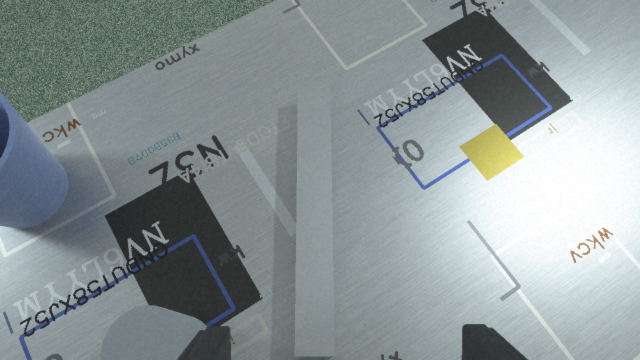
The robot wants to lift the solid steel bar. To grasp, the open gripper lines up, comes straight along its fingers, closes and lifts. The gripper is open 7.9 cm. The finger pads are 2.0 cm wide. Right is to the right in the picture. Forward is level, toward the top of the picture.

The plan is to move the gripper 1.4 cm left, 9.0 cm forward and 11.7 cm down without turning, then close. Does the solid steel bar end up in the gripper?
Yes

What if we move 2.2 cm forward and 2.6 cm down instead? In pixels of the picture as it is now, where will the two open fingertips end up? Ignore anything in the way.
(246, 300) and (436, 298)

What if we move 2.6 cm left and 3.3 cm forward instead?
(167, 260) and (381, 259)

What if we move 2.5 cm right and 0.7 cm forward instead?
(304, 337) and (530, 335)
